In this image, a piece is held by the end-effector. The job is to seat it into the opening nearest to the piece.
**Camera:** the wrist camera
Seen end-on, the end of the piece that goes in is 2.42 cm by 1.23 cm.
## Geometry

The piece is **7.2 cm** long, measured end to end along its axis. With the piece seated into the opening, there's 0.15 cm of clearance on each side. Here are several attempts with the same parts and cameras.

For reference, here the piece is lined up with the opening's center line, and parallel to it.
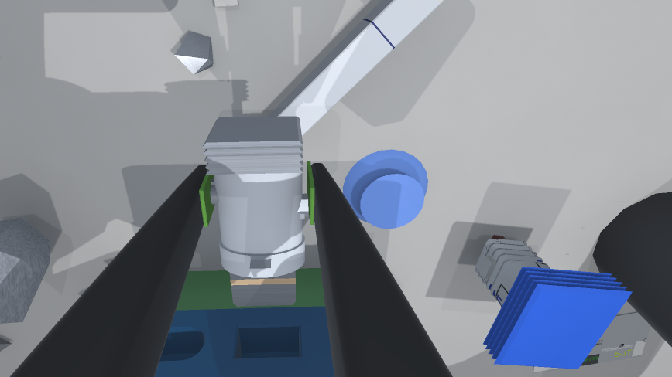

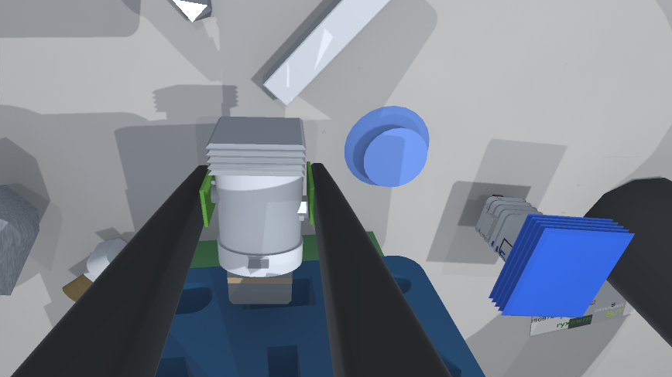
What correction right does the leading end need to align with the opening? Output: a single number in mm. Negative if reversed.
7.4

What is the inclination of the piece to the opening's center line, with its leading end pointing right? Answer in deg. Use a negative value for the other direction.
-2

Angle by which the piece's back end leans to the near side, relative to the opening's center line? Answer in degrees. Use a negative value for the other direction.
2

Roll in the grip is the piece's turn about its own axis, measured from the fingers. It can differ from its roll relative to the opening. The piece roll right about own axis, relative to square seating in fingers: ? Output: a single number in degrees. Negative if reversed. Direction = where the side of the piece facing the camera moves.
0

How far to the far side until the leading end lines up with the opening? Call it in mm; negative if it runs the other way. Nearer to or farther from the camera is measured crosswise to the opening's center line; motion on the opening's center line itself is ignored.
3.1
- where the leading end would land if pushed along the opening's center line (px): (261, 298)
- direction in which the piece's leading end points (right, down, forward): [-0.03, 0.88, 0.47]

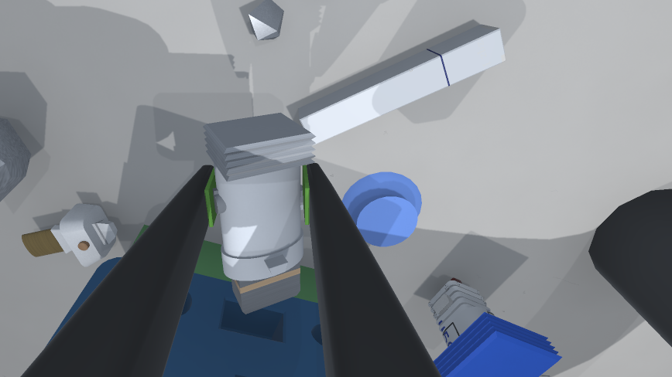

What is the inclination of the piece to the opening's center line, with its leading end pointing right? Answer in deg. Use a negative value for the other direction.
20

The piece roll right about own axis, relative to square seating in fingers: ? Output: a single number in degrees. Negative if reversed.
24

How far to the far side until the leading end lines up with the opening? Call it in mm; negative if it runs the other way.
3.7
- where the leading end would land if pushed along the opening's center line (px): (253, 326)
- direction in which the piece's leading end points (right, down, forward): [0.01, 0.90, 0.44]

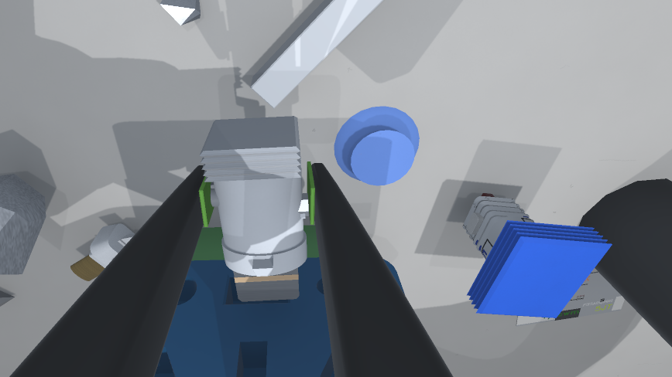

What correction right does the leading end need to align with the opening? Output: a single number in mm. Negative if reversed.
-5.1

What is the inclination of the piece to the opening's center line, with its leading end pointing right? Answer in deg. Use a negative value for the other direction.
2

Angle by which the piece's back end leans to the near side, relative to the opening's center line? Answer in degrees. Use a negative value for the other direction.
-1

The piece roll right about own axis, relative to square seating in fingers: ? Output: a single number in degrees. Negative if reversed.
0

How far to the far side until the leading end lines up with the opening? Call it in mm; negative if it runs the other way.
11.0
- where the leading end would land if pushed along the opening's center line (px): (270, 306)
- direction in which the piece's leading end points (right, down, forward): [0.04, 0.86, 0.51]

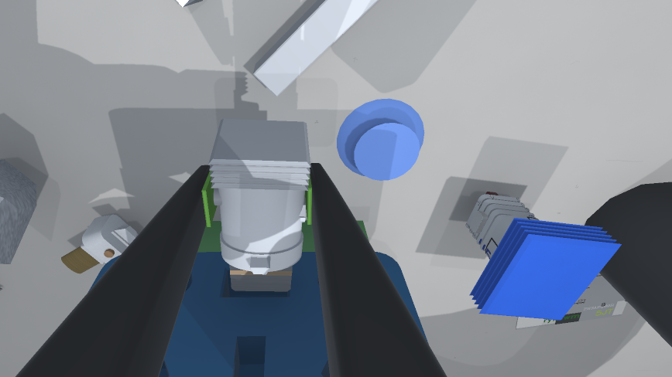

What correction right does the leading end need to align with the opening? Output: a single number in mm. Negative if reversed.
-2.4

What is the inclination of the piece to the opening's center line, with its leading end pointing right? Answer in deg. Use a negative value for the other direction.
-1

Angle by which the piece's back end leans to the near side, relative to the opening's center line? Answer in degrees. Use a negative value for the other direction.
6

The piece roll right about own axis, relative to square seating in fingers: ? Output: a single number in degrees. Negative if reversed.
0

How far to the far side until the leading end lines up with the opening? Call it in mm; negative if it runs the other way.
1.7
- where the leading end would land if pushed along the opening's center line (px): (261, 284)
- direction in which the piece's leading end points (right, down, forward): [-0.06, 0.80, 0.60]
